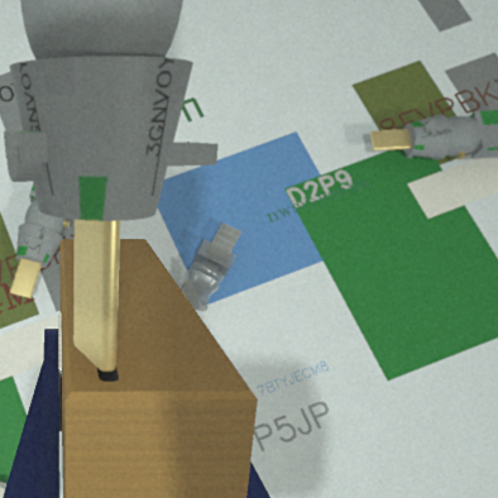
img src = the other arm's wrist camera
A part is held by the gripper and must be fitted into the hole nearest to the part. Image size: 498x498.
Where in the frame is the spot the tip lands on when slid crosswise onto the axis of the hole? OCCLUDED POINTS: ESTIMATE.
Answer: [106, 352]
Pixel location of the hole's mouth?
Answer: [105, 363]
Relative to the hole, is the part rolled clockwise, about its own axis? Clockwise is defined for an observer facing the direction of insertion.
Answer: No
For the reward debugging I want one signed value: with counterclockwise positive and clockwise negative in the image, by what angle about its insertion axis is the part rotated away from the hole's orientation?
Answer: 18°
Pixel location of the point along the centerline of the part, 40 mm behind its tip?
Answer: [98, 74]
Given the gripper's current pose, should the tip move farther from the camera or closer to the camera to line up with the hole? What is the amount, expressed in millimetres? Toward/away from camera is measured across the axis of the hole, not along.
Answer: Farther, 1.5 mm
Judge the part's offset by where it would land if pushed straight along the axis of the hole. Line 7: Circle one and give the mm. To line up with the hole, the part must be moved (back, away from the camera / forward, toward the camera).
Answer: Back, away from the camera, 1.5 mm
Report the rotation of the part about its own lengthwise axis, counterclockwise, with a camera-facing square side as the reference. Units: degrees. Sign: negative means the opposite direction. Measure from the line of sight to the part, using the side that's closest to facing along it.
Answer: +22
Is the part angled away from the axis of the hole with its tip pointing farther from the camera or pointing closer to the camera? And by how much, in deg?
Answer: Closer, 1°
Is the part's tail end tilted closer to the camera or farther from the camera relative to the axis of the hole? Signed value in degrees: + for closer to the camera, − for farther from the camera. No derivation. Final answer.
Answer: -1
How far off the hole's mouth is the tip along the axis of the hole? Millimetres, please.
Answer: 1.8 mm
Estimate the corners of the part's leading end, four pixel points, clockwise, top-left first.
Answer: [72, 343], [86, 342], [117, 369], [102, 371]
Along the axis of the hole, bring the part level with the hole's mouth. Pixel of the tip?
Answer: [93, 367]
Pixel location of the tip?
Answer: [93, 355]
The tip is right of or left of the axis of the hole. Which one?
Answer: Left
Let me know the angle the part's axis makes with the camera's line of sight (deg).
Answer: 69°
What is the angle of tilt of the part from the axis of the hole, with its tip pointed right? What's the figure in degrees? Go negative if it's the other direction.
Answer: 0
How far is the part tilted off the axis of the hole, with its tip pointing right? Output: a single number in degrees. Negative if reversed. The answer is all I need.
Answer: 0
